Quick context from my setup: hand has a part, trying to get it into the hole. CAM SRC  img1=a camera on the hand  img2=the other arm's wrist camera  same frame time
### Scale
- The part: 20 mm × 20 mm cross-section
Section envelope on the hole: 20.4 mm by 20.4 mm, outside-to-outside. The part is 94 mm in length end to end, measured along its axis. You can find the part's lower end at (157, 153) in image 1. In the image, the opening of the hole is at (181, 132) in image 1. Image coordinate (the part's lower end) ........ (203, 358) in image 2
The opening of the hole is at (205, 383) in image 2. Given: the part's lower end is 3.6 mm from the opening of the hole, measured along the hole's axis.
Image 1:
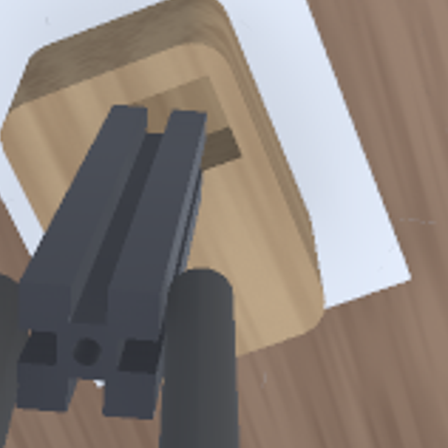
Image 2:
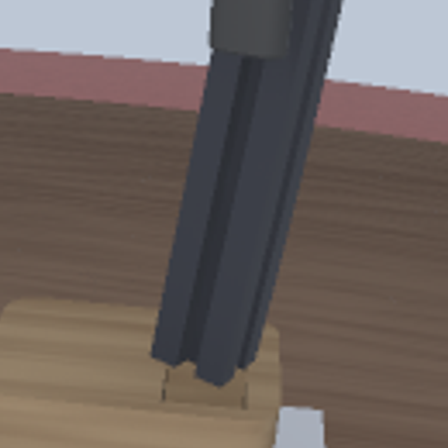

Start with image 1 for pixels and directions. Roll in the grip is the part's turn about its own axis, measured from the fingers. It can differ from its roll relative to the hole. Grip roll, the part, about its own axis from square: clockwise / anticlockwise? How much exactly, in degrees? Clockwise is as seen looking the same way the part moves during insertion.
clockwise, 5°

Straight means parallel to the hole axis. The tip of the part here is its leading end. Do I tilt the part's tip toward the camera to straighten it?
Yes.

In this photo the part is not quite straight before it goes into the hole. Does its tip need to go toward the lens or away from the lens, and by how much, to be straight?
Toward the lens, 5°

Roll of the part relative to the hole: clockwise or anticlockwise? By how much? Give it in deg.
clockwise, 25°

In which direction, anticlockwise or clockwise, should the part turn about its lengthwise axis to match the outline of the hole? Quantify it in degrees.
anticlockwise, 25°

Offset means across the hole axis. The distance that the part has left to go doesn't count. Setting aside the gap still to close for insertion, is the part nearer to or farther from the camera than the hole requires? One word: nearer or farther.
farther

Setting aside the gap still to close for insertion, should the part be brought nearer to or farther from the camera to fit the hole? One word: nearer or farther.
nearer

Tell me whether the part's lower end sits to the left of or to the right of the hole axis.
left

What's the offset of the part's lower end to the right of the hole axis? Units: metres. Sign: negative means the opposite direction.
-0.005

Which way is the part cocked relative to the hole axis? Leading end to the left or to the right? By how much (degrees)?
right, 4°
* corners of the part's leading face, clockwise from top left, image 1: (113, 104), (206, 112), (200, 200), (109, 193)
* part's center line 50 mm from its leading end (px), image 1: (127, 238)
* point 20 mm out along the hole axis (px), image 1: (180, 170)
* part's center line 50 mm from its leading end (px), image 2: (246, 170)
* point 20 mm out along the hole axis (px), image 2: (212, 311)
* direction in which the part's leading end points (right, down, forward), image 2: [-0.16, 0.87, 0.47]
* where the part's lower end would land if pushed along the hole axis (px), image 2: (202, 370)
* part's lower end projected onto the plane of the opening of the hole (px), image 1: (158, 146)

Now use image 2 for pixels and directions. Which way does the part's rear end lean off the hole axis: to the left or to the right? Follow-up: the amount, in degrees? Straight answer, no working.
right, 7°

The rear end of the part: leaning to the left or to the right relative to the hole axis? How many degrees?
right, 7°

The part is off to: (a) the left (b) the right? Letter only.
a

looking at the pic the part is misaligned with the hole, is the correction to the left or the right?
to the right
